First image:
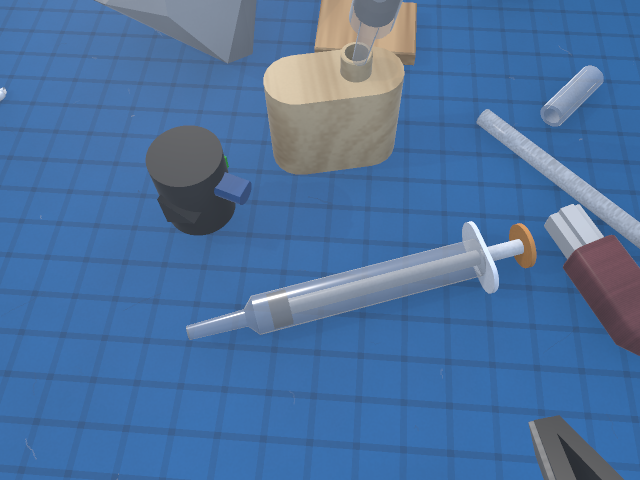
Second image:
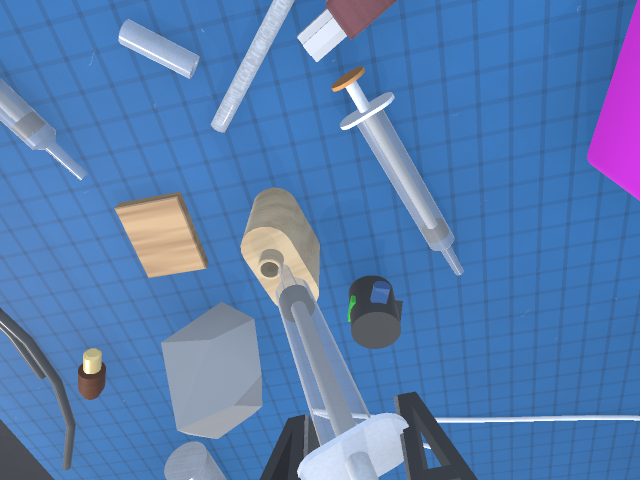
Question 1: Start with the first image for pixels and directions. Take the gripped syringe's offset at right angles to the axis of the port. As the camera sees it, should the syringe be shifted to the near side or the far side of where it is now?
the far side

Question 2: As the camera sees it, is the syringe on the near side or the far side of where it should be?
the near side

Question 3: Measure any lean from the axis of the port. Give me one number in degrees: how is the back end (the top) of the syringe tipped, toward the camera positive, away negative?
+16°

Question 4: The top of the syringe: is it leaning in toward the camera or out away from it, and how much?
In toward the camera, 16 degrees

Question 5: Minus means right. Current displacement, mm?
-1 mm

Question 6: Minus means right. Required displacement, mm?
1 mm

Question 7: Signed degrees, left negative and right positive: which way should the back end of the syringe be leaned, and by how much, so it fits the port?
-7°
